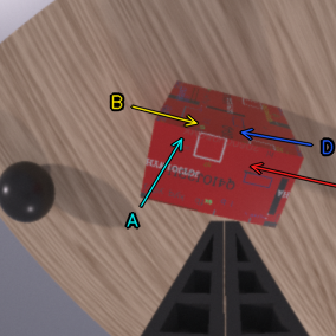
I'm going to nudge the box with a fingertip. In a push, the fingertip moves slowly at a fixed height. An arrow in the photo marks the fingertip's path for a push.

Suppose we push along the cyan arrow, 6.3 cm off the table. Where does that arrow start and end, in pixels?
From (141, 206) to (181, 139)

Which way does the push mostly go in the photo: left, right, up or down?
up

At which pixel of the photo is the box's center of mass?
(220, 146)

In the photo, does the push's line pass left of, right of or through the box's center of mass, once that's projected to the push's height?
Left of it

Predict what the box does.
It slides, and turns clockwise by about 40° (seen from above).
